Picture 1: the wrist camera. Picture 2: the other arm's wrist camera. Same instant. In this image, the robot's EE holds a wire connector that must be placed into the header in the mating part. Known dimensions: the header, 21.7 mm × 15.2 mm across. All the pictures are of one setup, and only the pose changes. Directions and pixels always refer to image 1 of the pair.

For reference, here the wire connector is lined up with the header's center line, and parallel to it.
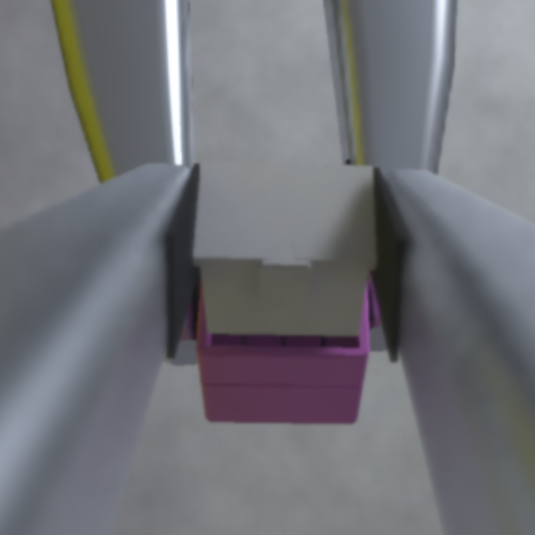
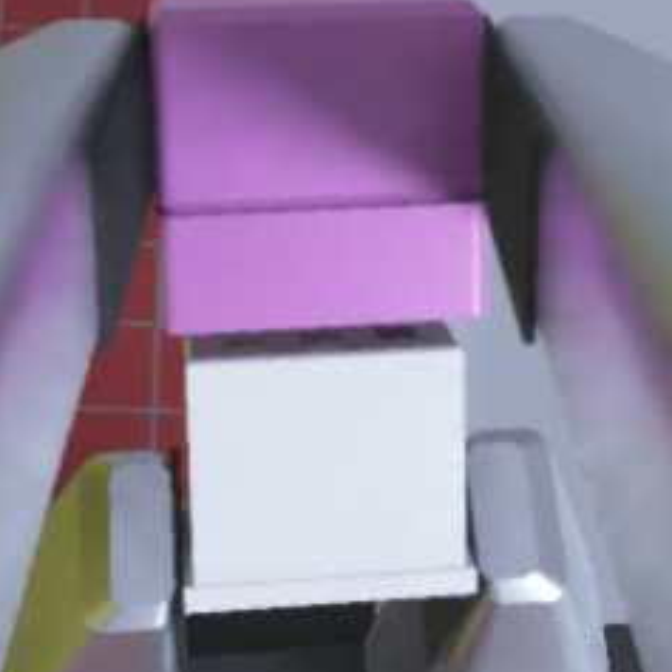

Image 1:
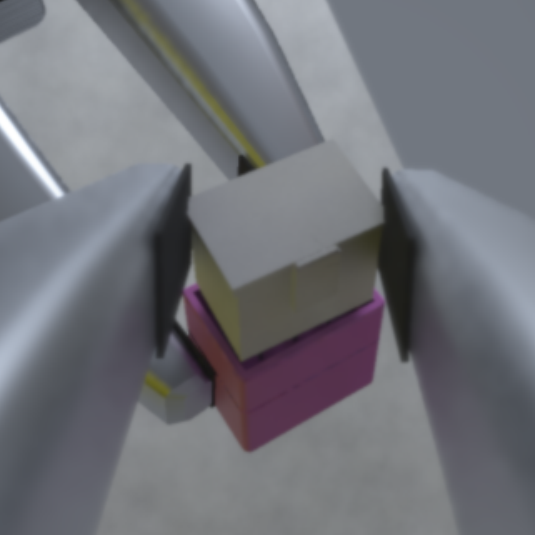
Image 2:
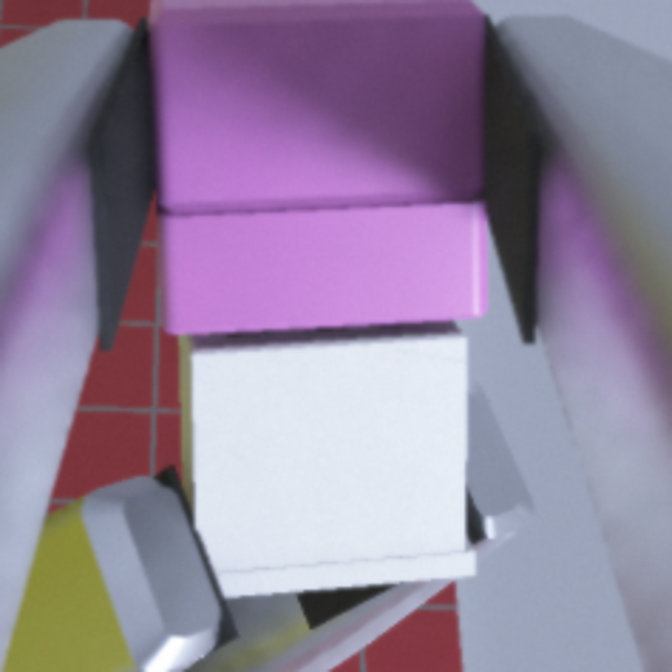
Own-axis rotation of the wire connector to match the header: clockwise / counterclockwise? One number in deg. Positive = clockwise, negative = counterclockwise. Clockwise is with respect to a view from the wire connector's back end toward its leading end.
-3
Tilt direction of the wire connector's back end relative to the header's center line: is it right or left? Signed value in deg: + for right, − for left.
1
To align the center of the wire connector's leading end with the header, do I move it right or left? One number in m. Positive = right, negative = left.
0.0000
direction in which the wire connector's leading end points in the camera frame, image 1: [-0.04, 0.59, 0.81]

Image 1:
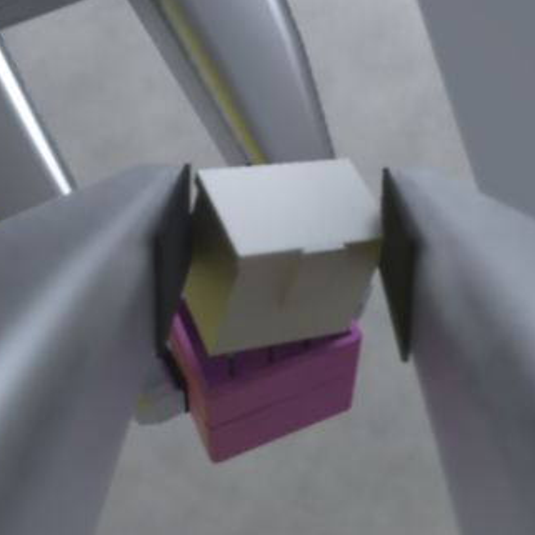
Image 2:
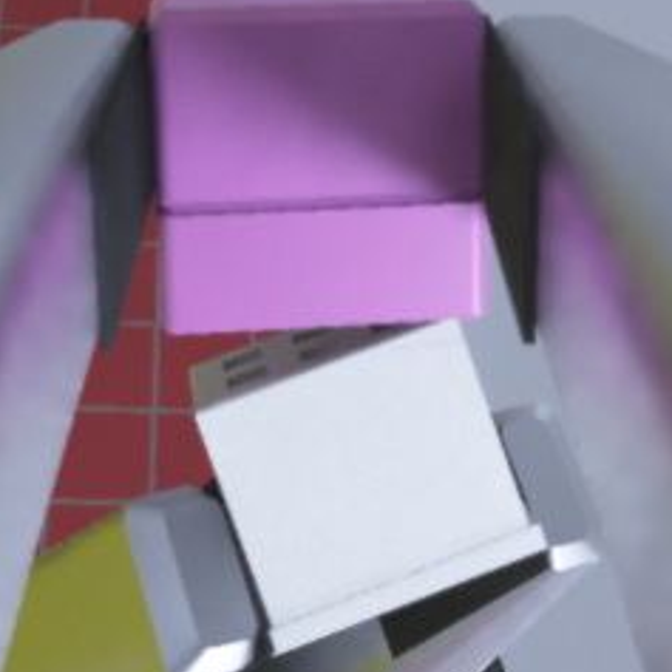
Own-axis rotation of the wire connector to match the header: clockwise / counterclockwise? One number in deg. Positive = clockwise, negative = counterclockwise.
-1
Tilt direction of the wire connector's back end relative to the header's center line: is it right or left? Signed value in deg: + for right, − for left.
15
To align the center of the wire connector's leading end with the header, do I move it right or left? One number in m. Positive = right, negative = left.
0.0002
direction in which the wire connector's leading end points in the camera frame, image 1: [-0.28, 0.71, 0.64]

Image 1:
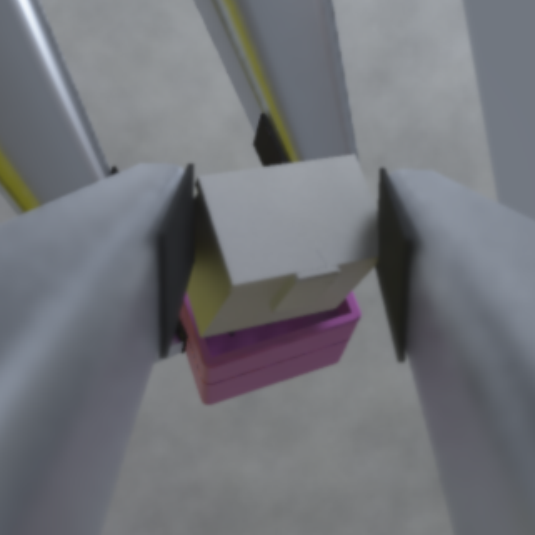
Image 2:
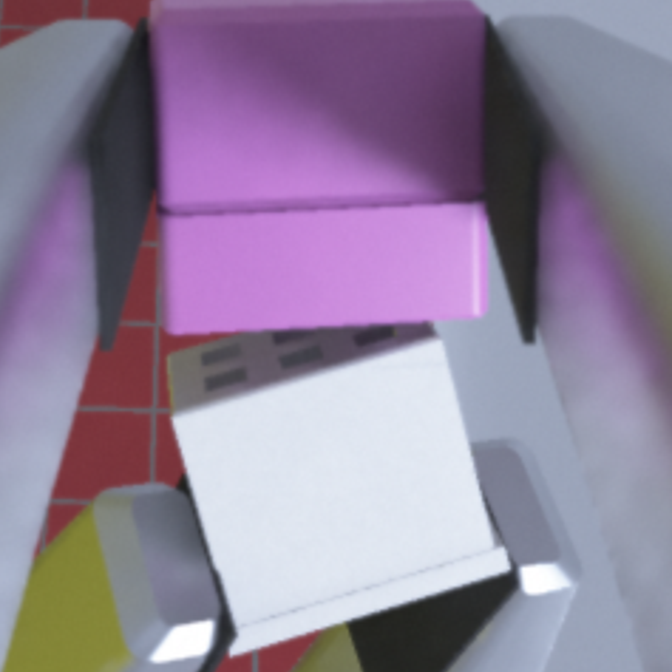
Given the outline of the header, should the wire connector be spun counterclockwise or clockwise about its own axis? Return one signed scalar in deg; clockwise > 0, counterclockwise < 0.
-1
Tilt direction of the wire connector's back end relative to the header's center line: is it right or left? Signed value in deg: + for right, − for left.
12
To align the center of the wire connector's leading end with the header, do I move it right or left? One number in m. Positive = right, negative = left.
0.0019
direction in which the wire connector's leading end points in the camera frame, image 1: [-0.33, 0.45, 0.83]

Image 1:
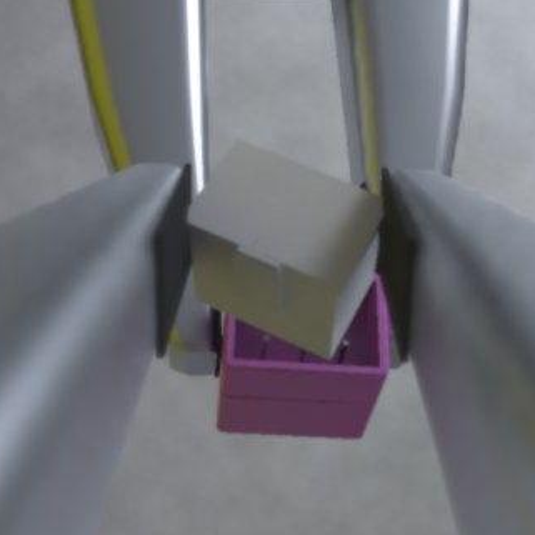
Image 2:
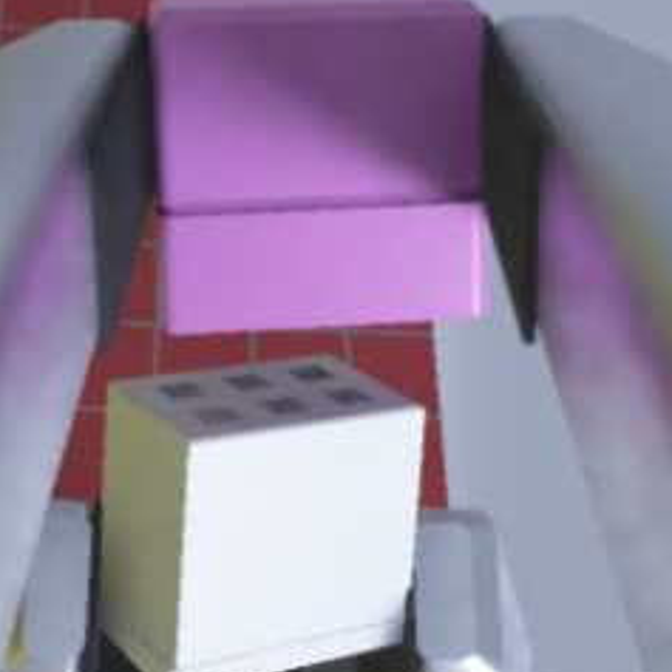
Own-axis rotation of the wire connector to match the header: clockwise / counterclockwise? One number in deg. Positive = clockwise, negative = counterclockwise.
-26
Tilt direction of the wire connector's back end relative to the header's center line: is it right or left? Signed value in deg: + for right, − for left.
-5
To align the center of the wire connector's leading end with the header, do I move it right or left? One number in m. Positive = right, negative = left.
0.0040
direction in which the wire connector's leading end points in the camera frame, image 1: [-0.04, 0.59, 0.81]
